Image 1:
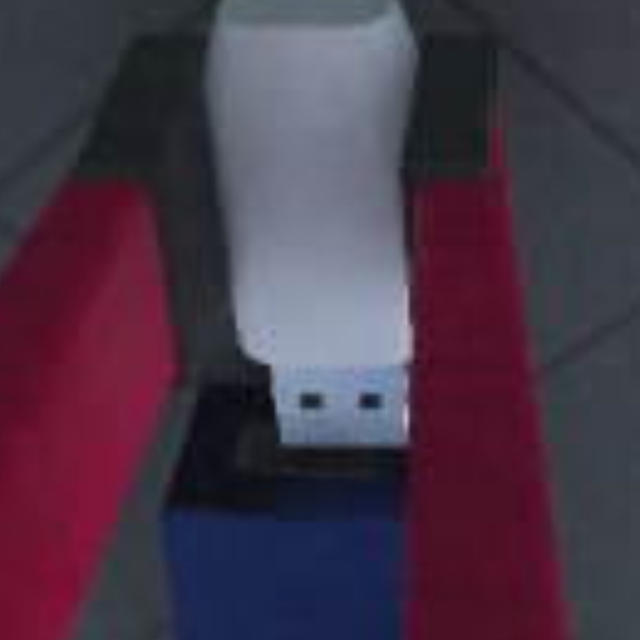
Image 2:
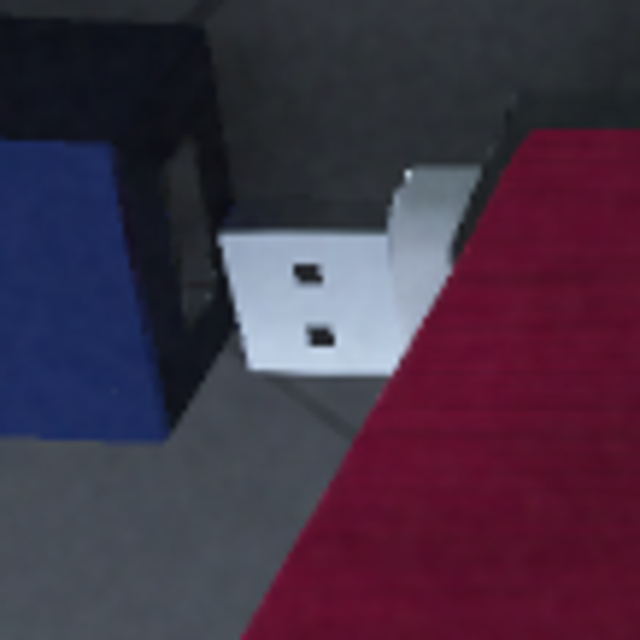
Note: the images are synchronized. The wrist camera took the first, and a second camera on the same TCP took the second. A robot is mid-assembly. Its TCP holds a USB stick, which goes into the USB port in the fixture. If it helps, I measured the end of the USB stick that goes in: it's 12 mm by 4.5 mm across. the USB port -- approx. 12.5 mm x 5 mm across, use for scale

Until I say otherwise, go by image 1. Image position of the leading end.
(348,429)
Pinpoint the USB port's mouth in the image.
(308,449)
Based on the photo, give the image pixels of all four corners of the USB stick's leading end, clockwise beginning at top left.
(287,411), (415,411), (411,447), (280,447)
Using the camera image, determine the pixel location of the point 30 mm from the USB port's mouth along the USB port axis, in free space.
(293,196)
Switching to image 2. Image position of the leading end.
(242,285)
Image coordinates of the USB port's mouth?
(189,232)
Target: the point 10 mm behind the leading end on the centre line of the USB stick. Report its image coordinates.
(386,286)
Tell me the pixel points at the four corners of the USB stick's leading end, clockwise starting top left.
(237,195), (268,333), (247,373), (214,233)
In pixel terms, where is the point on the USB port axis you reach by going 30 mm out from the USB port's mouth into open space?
(625,253)
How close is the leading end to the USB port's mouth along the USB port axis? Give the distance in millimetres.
3.3 mm
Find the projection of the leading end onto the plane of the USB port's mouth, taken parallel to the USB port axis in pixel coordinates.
(195,283)
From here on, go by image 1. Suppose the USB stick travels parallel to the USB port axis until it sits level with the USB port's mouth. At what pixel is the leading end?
(349,454)
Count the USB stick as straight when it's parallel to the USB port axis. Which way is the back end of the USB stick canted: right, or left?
It's canted left.
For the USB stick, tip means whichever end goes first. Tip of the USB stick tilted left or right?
Right
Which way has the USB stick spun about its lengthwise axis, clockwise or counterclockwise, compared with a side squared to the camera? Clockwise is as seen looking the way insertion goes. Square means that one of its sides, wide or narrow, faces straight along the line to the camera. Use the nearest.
clockwise
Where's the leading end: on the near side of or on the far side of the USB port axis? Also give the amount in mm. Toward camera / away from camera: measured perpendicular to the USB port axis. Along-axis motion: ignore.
near side, 1.2 mm
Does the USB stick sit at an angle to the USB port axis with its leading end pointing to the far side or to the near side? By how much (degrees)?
near side, 1°
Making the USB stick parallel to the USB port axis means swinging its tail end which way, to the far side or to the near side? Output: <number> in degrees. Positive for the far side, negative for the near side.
-1
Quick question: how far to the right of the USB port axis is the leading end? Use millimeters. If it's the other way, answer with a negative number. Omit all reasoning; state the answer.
3.8
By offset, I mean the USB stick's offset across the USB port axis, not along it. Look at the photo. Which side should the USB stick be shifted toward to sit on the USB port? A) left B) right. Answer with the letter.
A
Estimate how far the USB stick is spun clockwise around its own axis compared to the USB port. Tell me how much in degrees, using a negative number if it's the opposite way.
-2
